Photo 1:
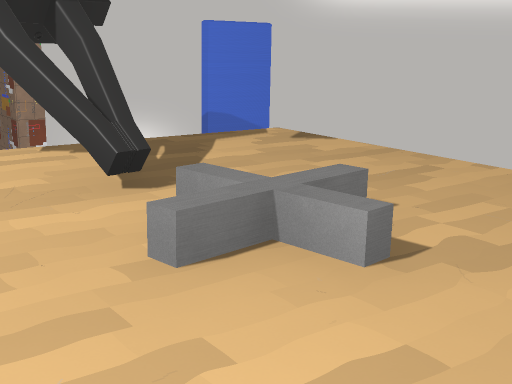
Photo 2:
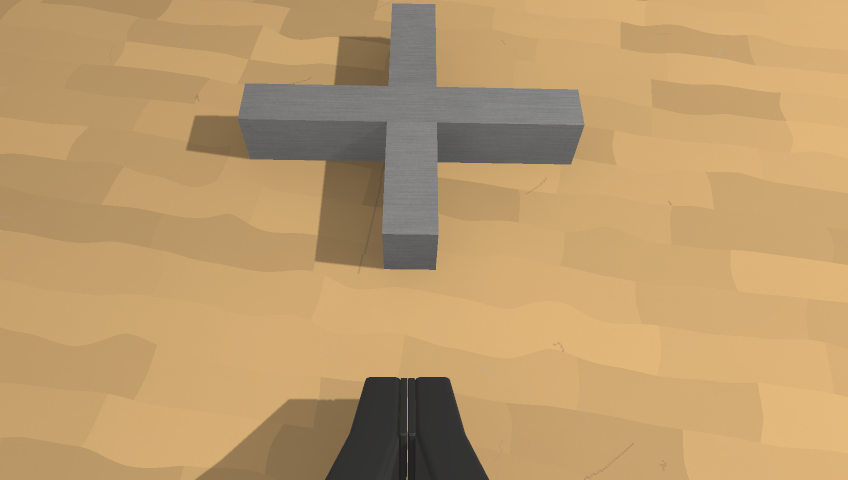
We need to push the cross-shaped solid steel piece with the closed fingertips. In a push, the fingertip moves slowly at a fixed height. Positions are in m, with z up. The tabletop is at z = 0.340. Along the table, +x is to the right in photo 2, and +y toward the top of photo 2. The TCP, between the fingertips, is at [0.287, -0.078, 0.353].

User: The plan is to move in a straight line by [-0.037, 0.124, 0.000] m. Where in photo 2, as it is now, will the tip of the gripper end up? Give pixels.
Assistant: [303, 44]

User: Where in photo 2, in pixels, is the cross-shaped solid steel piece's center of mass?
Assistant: [412, 124]

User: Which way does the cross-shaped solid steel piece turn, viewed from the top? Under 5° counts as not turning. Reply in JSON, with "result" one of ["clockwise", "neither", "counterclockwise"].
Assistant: {"result": "clockwise"}

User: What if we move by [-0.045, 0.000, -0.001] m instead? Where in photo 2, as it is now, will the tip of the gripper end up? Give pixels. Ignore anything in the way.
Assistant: [212, 405]
